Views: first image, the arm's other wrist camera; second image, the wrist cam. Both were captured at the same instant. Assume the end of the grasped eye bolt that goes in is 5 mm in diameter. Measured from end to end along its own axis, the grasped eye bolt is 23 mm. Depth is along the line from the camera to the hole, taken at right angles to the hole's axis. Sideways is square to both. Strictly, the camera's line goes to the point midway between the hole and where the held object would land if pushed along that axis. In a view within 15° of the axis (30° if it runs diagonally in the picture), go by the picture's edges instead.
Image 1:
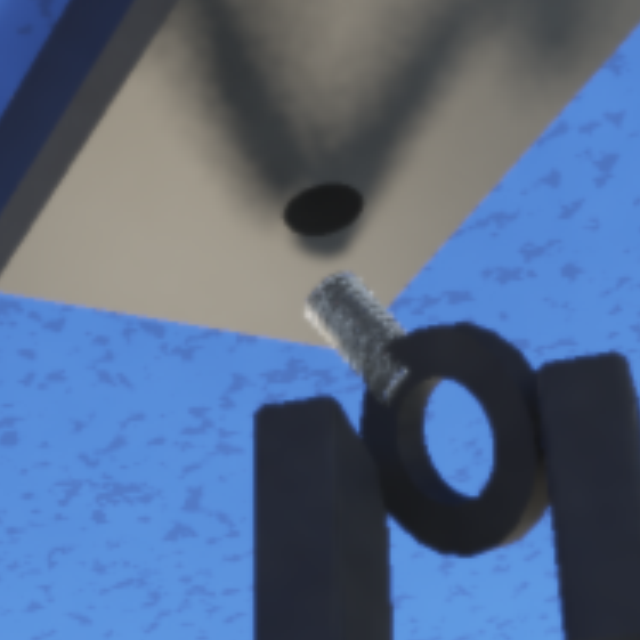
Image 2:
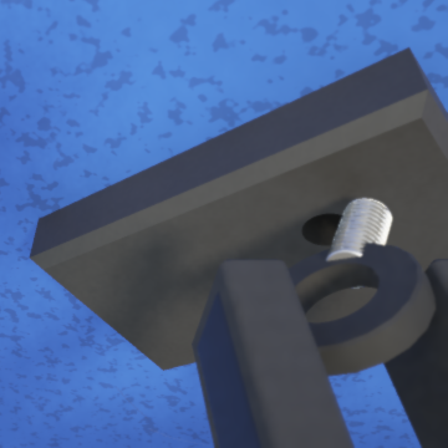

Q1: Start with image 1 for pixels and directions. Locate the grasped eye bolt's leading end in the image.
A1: (329, 294)

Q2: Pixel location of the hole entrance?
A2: (323, 210)

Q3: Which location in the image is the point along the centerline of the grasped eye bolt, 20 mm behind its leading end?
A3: (499, 484)

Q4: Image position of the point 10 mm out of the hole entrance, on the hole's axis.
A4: (353, 320)

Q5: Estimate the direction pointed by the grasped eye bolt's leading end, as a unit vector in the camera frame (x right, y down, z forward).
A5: [-0.57, -0.62, 0.54]

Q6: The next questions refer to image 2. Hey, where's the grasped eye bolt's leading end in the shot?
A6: (368, 215)

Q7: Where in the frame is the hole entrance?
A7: (327, 230)

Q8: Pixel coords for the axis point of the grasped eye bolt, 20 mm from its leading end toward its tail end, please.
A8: (327, 336)

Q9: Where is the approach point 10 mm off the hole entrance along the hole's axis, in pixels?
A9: (341, 297)

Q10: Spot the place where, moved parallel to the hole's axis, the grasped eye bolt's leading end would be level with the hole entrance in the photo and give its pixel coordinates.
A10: (363, 197)

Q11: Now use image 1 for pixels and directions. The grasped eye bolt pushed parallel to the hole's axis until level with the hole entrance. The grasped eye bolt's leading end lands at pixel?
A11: (321, 265)

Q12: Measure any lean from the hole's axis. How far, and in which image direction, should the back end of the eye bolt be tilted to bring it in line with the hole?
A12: 24° to the left

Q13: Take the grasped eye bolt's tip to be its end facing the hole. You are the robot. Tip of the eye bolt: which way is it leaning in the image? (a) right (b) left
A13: b

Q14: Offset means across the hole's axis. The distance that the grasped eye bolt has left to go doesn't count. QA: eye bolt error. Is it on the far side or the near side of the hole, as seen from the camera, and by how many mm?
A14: Far side, 7 mm

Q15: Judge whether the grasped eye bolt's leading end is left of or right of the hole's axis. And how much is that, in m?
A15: Left, 0.001 m

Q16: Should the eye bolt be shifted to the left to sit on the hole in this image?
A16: No

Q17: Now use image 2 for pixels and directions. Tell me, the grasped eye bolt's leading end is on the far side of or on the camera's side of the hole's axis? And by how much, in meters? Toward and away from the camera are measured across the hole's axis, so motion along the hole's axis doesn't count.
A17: Camera's side, 0.005 m

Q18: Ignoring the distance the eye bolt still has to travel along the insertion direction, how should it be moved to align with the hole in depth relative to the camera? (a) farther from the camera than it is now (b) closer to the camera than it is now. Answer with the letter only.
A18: a
